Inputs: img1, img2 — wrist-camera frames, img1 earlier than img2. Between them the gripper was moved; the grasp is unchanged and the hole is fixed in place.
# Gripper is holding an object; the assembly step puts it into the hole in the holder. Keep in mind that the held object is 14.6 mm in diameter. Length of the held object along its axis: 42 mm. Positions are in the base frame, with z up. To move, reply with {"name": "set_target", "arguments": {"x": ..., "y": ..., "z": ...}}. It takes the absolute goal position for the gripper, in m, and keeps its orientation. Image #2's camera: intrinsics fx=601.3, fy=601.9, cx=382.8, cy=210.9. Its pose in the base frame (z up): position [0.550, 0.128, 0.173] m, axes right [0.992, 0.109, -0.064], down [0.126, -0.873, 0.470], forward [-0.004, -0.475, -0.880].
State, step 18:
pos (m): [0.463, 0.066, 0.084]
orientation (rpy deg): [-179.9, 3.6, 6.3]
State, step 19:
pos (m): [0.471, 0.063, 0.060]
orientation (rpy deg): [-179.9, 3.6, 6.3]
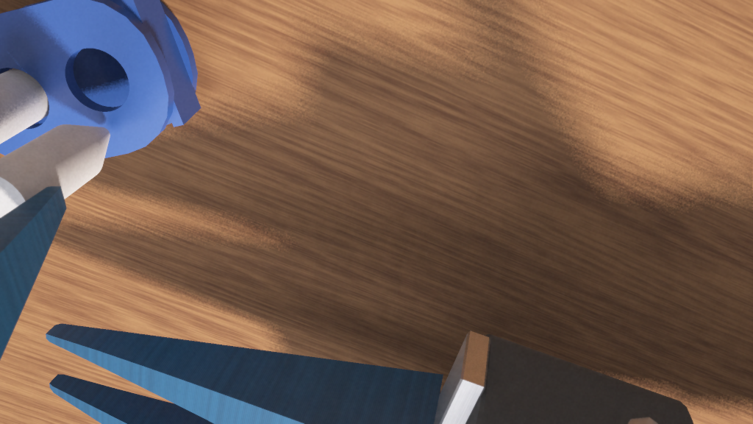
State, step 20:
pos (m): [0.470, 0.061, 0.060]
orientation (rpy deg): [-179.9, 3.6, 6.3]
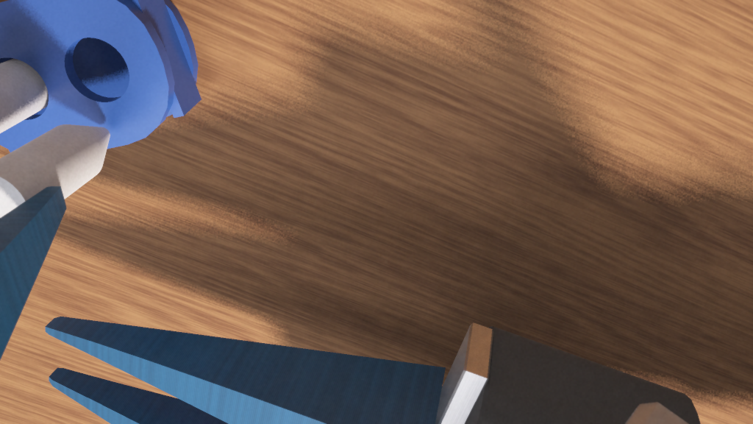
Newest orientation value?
[-179.9, 3.6, 6.3]
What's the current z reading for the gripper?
0.060
